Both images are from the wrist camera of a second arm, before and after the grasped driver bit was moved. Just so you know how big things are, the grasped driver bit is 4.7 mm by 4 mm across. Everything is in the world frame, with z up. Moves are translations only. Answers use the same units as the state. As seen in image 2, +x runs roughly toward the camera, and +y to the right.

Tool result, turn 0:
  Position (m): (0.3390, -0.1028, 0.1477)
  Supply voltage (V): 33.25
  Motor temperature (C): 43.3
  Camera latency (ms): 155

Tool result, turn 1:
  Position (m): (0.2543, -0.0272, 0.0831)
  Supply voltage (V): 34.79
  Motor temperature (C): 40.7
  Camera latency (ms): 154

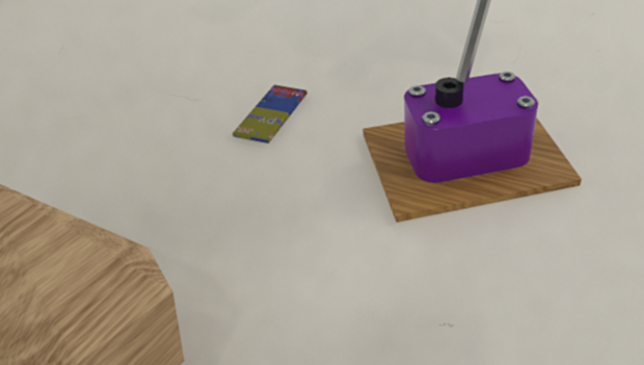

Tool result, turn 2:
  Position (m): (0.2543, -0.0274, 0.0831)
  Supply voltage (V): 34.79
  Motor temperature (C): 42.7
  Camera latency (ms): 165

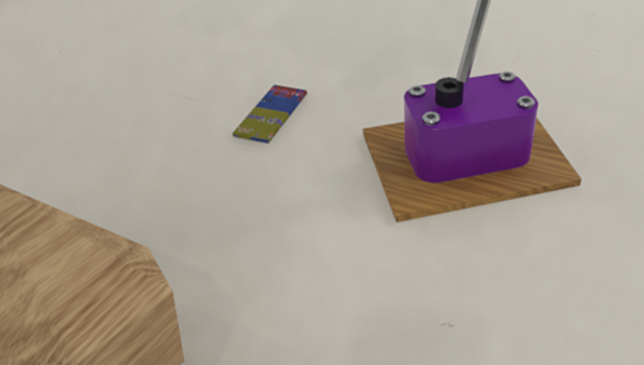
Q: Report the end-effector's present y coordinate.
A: -0.0274 m
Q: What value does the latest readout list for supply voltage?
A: 34.79 V
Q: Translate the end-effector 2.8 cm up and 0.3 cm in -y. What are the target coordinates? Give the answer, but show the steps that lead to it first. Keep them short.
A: Now at (0.2543, -0.0274, 0.0831)
Move by (0.0000, -0.0030, 0.0280)
x: 0.2543 + 0.0000 = 0.2543
y: -0.0274 - 0.0030 = -0.0304
z: 0.0831 + 0.0280 = 0.1111
=> (0.2543, -0.0304, 0.1111)
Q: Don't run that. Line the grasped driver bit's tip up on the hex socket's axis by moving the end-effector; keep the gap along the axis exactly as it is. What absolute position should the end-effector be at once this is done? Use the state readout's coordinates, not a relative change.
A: (0.2555, -0.0319, 0.0831)
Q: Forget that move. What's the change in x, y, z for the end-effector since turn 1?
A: (0.0000, -0.0002, 0.0000)
